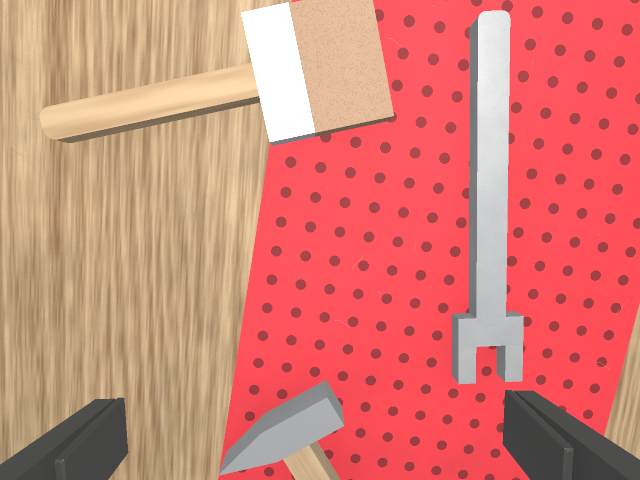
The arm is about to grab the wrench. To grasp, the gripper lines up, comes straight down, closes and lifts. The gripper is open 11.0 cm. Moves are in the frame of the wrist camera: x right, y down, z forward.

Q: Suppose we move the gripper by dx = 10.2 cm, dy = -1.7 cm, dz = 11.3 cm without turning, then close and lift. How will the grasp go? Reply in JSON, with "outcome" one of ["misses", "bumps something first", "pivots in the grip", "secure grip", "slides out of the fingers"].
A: {"outcome": "secure grip"}
